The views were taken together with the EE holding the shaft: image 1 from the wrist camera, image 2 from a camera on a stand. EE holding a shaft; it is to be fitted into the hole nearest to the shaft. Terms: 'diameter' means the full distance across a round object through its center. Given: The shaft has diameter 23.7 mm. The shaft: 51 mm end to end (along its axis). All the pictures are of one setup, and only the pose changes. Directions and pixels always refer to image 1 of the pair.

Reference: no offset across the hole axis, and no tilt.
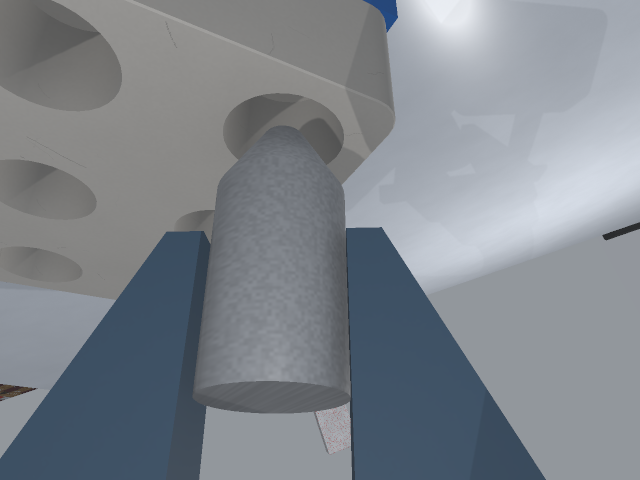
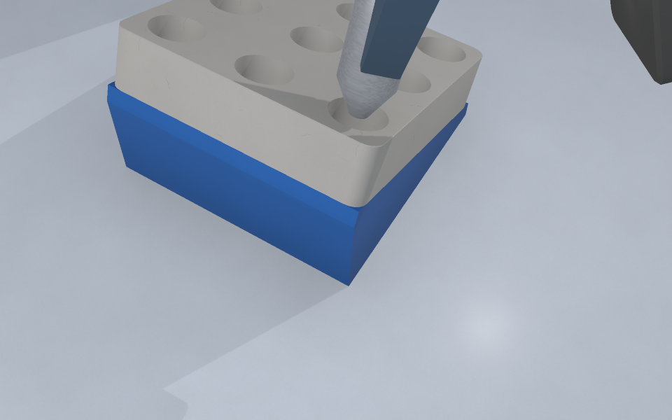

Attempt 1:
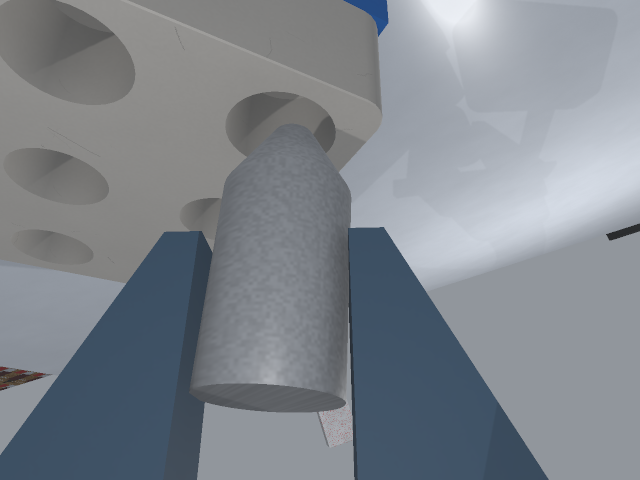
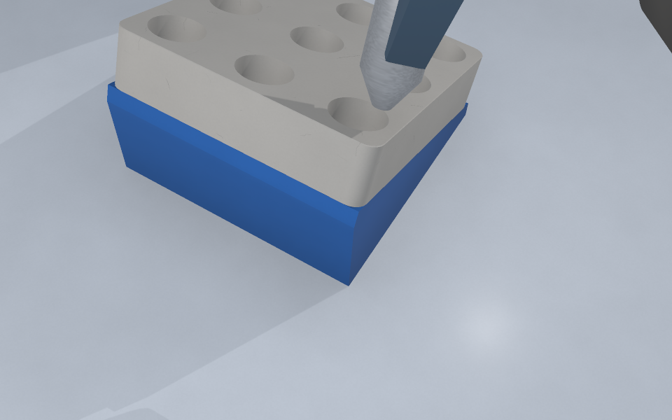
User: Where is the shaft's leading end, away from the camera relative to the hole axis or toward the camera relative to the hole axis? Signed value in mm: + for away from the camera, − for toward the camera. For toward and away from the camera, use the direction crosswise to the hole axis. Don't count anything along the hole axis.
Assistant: -8
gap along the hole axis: 8 mm

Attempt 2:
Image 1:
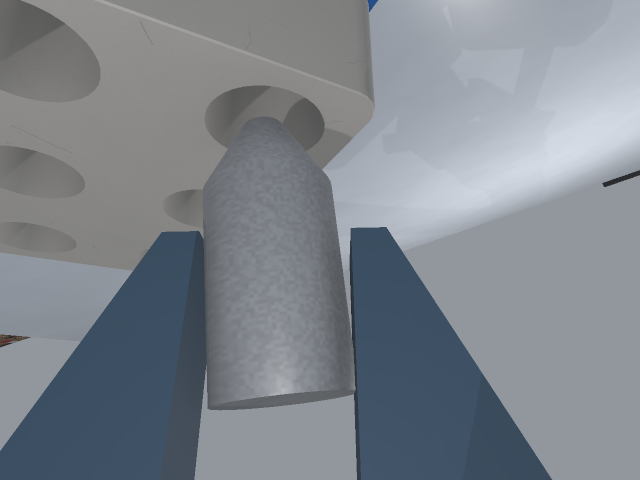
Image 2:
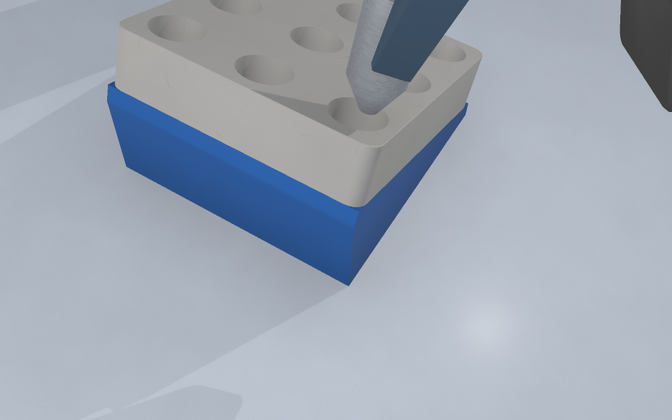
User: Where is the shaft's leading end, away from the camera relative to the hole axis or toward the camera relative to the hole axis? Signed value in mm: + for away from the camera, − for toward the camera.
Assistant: -3
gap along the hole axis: 3 mm

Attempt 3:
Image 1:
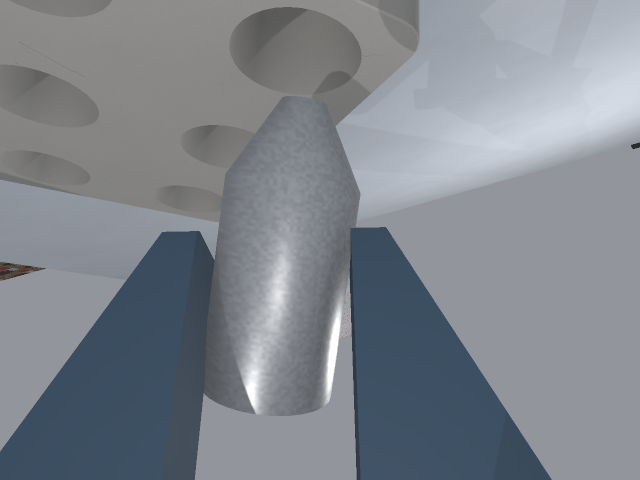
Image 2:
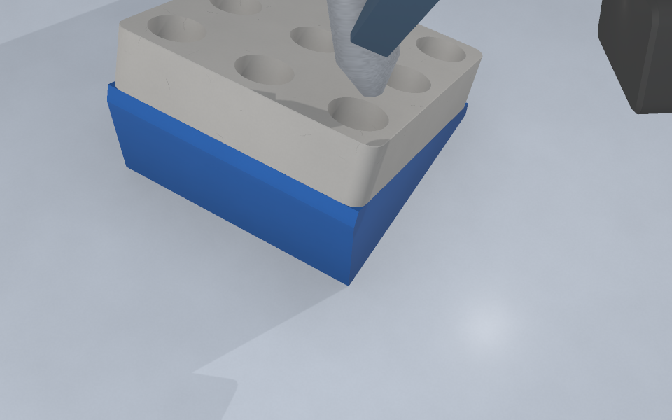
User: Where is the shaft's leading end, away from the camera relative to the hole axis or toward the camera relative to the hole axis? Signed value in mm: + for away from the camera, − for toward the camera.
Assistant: -3
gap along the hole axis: 11 mm

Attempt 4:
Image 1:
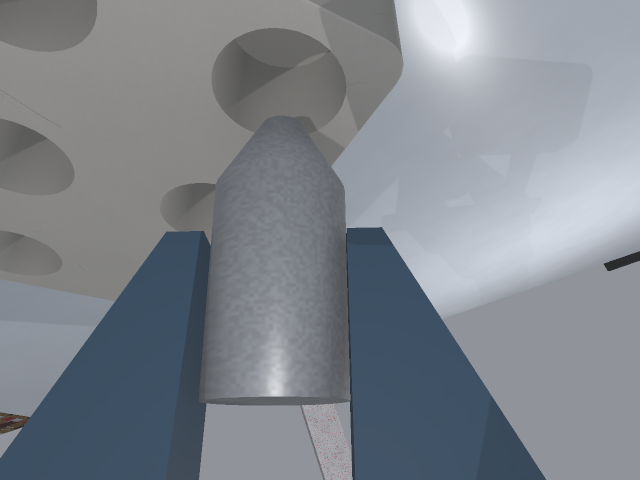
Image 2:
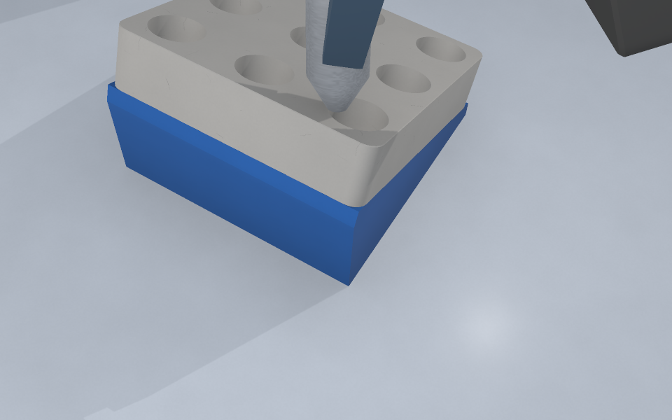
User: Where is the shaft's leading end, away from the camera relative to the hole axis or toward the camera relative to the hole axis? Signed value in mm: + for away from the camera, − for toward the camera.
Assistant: +8
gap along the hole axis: 1 mm
